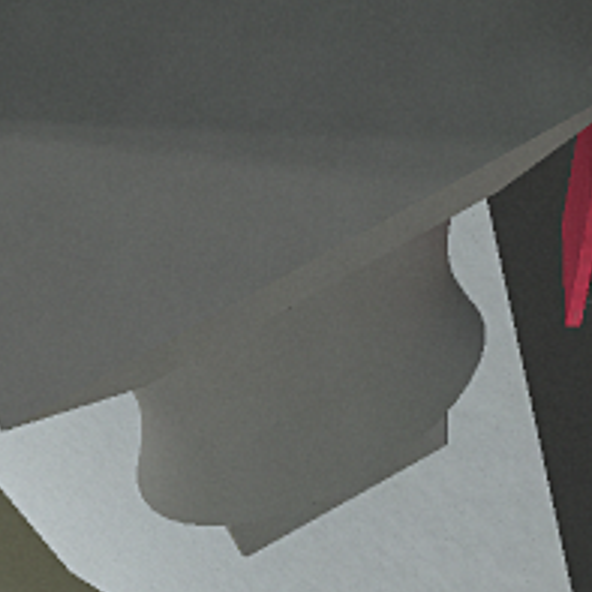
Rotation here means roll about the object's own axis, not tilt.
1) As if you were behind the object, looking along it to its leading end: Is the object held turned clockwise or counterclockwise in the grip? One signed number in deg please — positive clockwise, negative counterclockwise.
-30

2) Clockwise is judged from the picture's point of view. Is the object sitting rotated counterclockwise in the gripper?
yes

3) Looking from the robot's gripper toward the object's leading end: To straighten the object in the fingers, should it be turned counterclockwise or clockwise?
clockwise

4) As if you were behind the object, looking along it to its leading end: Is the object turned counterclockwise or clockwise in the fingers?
counterclockwise

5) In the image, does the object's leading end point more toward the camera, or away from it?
away
